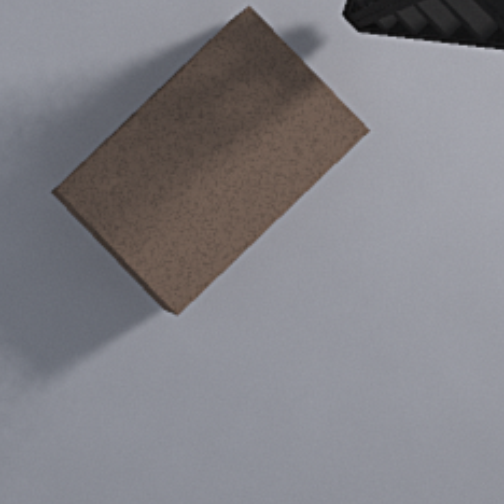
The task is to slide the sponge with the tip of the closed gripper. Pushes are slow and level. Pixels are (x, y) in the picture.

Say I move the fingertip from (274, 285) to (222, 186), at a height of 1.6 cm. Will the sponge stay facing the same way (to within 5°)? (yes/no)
yes
